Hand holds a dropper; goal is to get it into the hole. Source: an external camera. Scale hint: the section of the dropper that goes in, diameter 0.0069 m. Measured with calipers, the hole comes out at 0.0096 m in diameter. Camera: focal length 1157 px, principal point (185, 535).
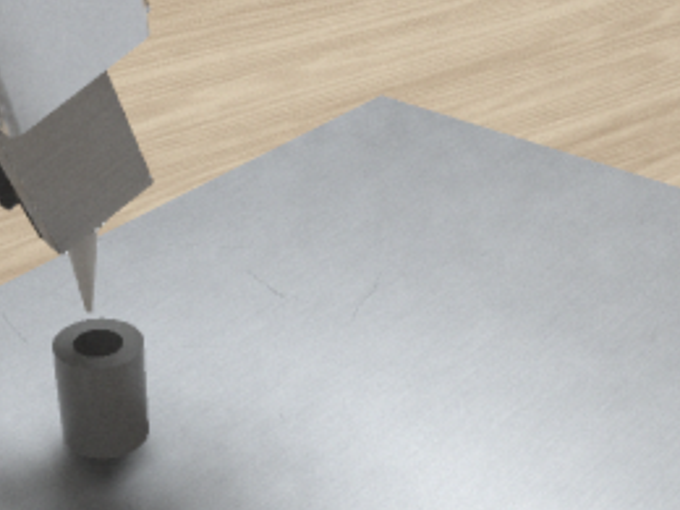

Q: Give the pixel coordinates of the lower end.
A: (89, 311)
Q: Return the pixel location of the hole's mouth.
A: (98, 342)
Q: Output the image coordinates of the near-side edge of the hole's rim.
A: (99, 357)
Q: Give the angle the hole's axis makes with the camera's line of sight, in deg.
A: 57°
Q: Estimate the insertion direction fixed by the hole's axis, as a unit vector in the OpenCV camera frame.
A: [0.02, 0.74, 0.67]
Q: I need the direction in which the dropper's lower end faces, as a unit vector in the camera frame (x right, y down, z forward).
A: [0.04, 0.74, 0.67]
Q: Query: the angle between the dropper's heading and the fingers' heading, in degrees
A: 21°
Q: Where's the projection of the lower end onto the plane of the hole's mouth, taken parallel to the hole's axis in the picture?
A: (92, 345)
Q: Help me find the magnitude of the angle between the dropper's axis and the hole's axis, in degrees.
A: 1°
